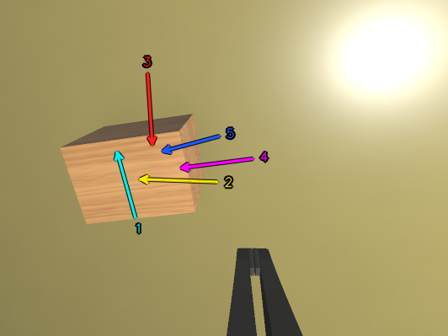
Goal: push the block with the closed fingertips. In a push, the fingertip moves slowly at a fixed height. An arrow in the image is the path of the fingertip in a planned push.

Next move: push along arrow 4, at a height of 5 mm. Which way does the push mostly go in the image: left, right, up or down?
left

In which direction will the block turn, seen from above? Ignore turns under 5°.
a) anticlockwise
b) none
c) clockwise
c
